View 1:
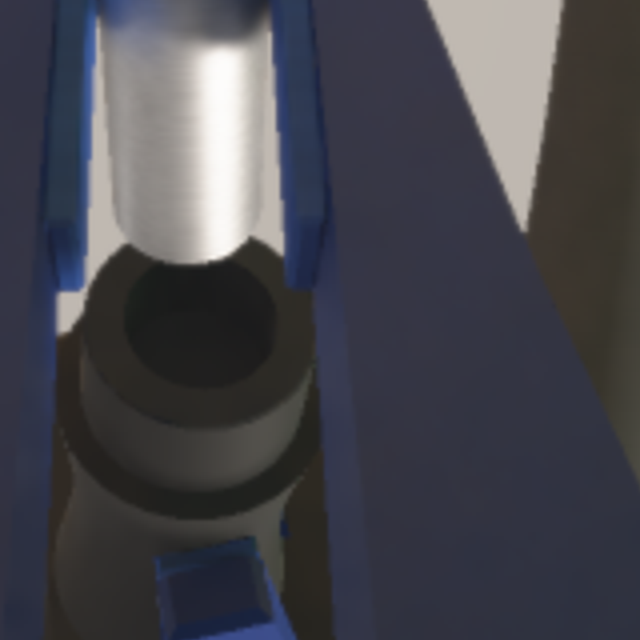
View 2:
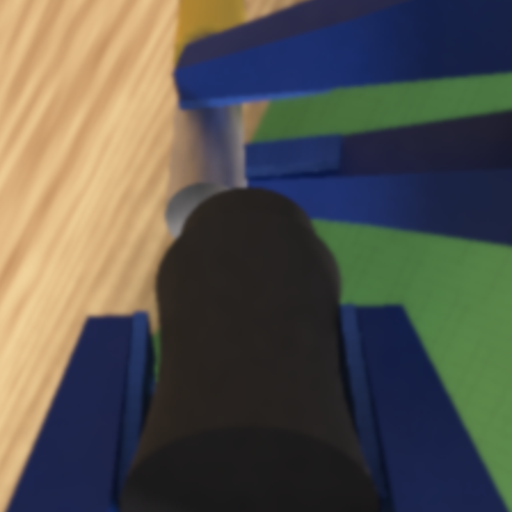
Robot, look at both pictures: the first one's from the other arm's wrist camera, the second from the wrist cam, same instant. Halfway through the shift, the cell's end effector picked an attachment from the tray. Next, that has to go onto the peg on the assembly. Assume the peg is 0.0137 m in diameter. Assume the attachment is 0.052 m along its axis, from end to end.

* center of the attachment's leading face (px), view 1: [201, 318]
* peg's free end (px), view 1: [187, 201]
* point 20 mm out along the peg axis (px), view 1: [189, 323]
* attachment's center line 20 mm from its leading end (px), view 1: [186, 425]
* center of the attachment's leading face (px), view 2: [247, 248]
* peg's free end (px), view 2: [205, 217]
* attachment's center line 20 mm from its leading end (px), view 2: [247, 327]
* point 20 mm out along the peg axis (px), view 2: [203, 295]
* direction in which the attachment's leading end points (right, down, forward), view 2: [0.04, -0.64, 0.77]
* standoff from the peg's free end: 8.7 mm
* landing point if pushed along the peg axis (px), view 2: [246, 216]
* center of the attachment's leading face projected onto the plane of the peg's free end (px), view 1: [200, 262]

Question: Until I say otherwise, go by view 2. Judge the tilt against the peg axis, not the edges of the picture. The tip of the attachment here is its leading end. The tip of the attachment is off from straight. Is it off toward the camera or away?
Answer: away

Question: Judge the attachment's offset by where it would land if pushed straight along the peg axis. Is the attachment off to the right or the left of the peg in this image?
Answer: The right

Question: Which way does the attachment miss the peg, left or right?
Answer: right

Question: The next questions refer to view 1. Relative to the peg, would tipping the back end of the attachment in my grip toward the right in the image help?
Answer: Yes

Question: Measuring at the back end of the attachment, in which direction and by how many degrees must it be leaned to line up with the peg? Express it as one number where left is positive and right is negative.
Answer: -4.4°

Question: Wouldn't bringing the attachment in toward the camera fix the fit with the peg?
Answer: No

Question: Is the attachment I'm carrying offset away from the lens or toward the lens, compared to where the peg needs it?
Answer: It's offset toward the lens.
